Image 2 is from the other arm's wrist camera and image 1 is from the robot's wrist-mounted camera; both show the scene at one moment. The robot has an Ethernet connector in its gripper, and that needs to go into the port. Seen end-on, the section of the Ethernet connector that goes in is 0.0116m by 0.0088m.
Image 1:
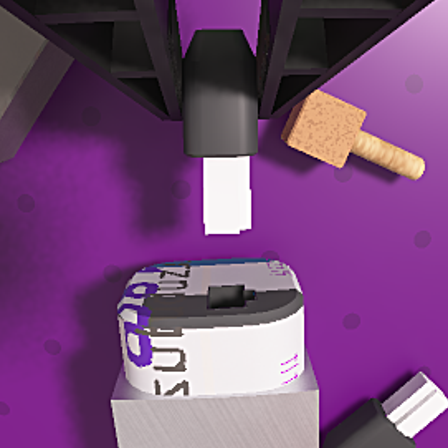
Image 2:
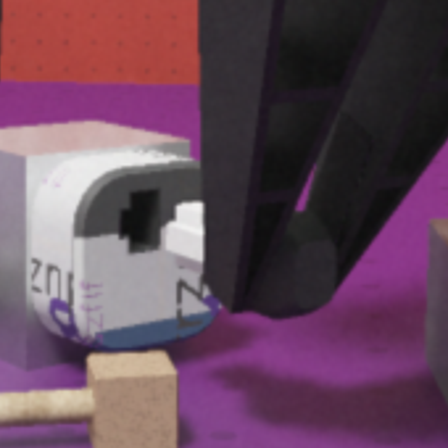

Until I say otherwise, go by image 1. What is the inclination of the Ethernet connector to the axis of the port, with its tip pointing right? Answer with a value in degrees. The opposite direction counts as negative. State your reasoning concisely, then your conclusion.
Tip at (222, 227)
30 mm back along its center line: (219, 74)
If it were straight, that would be at (213, 74)
The difference has a component of 6.2 px right
At about 5.17 px/mm, that's 6.2 / 5.17 = 1.2 mm
Its back end leans asin(1.2 / 30) = 2° that way, so its tip points left
Final answer: -2
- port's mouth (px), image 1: (226, 296)
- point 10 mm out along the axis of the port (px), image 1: (223, 250)
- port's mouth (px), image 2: (144, 220)
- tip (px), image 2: (189, 233)
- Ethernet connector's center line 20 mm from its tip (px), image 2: (252, 253)
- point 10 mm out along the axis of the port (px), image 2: (174, 229)
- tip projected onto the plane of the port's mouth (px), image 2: (144, 220)
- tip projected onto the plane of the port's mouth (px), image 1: (226, 296)
